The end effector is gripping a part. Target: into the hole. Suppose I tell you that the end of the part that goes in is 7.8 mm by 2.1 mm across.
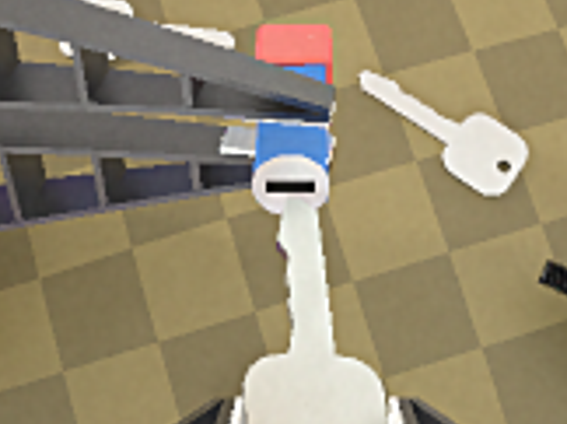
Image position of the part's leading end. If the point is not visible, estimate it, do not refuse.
(292, 201)

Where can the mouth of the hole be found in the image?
(290, 186)

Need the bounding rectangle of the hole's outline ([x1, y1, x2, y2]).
[266, 180, 314, 192]

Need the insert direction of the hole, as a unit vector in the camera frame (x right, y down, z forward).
[0.04, -0.74, 0.67]

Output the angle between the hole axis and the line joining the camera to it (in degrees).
39.0

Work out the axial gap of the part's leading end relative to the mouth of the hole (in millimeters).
1.9

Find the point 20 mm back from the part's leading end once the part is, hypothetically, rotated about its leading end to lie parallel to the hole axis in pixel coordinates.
(290, 281)

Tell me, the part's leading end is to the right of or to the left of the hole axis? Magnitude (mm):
0.4 mm right

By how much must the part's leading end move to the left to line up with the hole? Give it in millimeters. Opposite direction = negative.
0.4

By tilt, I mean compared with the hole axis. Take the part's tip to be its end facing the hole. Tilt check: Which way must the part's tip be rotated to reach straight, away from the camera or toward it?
The tip must be rotated 7.7° away from the camera.

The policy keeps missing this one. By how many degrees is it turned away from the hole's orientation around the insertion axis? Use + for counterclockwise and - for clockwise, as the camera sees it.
-11.0°

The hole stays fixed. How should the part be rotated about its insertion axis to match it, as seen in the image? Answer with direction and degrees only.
counterclockwise 11.0 degrees

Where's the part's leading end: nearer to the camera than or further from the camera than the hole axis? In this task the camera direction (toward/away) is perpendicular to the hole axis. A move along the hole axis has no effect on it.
further

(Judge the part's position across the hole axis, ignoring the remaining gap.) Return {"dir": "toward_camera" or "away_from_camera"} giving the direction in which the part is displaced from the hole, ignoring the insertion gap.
{"dir": "away_from_camera"}

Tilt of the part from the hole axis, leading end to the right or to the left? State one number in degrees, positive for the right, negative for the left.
-5.7
